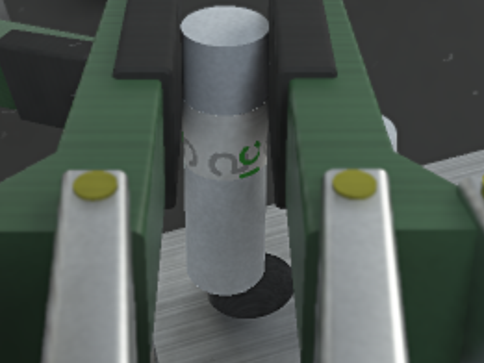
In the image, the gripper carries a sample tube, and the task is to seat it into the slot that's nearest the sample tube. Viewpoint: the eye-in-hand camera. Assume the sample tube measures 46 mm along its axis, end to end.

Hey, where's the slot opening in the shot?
(250, 284)
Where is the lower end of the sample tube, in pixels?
(225, 271)
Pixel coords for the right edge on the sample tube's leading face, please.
(260, 268)
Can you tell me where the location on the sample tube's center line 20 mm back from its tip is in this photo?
(225, 171)
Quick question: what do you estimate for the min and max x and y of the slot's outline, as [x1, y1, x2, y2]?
[206, 252, 296, 318]
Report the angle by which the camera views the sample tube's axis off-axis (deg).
49°
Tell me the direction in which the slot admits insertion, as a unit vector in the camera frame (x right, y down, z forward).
[0.11, 0.87, 0.48]
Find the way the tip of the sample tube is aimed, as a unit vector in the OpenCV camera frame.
[0.00, 0.90, 0.43]
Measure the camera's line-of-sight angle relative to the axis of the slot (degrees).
46°
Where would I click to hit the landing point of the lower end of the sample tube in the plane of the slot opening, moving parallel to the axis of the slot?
(227, 285)
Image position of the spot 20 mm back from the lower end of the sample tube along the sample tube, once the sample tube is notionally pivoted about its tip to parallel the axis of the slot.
(210, 177)
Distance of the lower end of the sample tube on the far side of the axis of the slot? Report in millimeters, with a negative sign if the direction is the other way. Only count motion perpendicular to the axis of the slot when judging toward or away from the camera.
0.6
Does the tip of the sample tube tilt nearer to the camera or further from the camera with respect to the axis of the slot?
nearer
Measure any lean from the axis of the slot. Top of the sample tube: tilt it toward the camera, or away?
Toward
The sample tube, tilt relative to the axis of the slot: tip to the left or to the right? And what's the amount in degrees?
left, 7°
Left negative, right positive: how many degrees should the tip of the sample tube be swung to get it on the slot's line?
7°
